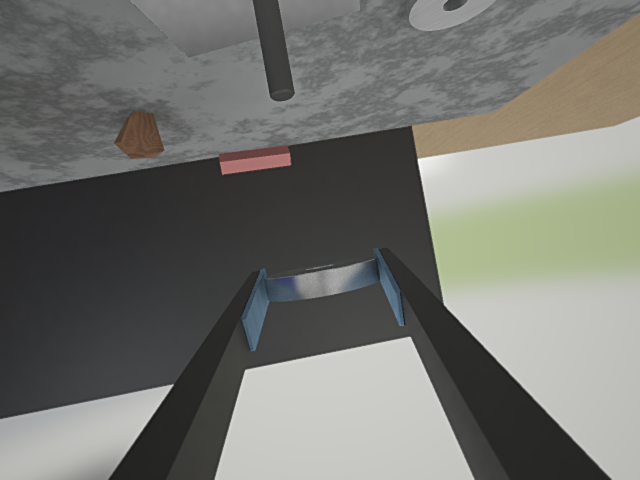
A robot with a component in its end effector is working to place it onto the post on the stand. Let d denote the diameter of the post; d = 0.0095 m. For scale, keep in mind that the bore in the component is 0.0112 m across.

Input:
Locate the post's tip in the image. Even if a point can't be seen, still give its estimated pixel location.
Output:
(282, 96)
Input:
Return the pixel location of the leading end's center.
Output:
(319, 267)
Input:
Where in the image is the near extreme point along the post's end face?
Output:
(281, 92)
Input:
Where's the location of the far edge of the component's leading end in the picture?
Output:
(319, 264)
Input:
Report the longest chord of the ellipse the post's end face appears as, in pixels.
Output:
21
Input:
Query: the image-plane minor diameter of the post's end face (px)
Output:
9
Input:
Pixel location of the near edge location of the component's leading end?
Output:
(321, 270)
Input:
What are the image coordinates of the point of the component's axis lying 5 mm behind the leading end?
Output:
(322, 280)
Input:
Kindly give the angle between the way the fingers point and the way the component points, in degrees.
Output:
73.5
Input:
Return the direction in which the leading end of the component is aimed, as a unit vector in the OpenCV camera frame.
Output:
[-0.18, -0.98, 0.00]
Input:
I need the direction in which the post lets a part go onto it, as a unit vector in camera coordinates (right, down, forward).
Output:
[-0.18, -0.98, 0.00]
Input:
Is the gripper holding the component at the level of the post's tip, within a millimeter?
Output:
no
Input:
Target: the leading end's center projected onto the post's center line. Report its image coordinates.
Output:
(313, 268)
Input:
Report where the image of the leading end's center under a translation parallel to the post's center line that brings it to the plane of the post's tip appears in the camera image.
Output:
(288, 93)
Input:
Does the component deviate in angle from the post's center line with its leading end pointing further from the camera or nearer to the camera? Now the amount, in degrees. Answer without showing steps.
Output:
0.0°
